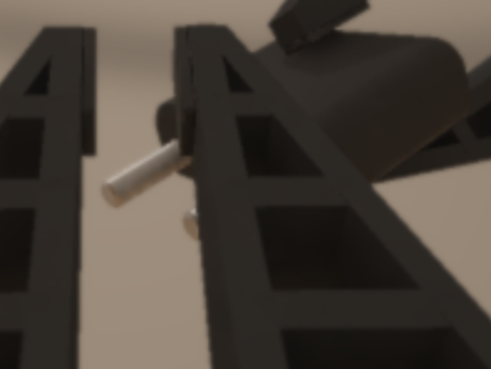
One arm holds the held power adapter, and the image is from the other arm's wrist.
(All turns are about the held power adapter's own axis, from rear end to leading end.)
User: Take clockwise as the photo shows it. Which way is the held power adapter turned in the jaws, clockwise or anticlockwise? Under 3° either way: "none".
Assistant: Clockwise
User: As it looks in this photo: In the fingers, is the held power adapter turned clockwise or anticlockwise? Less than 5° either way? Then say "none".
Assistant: Clockwise
